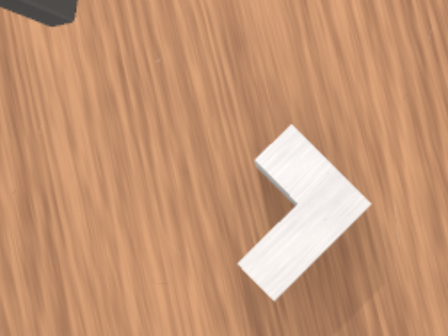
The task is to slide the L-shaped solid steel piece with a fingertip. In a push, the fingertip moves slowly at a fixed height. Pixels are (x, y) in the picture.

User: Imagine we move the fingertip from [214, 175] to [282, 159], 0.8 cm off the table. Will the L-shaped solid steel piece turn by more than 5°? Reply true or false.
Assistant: true
